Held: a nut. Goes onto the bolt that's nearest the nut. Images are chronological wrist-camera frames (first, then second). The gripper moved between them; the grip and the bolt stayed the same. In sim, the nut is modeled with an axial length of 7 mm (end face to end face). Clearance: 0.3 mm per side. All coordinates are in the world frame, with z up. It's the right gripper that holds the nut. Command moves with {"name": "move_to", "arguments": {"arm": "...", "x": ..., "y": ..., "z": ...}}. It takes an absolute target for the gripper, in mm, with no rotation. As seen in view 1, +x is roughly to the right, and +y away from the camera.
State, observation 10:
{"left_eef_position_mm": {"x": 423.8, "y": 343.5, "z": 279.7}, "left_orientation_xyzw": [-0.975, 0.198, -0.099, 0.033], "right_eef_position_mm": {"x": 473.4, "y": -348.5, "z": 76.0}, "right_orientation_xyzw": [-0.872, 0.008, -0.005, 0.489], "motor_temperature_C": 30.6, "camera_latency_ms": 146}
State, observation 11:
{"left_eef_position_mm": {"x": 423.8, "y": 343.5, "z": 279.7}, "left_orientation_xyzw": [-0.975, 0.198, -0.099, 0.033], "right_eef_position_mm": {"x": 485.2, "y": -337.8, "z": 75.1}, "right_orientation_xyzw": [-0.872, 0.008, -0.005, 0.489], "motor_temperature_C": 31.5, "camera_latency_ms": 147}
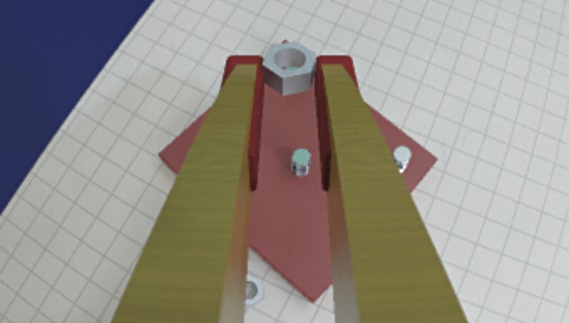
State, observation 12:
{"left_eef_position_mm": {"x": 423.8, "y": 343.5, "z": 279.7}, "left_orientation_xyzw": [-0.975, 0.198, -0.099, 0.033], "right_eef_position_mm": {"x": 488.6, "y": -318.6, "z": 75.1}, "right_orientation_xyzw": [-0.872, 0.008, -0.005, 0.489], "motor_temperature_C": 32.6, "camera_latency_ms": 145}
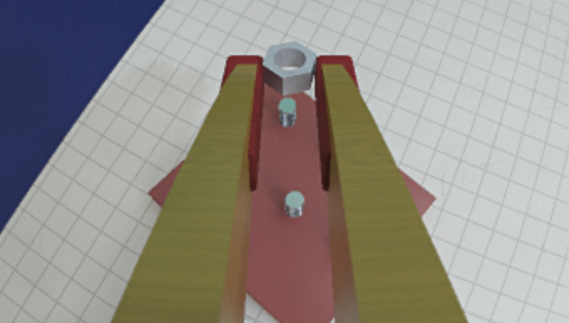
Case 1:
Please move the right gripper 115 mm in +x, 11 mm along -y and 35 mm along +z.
{"name": "move_to", "arguments": {"arm": "right", "x": 603.6, "y": -329.6, "z": 110.1}}
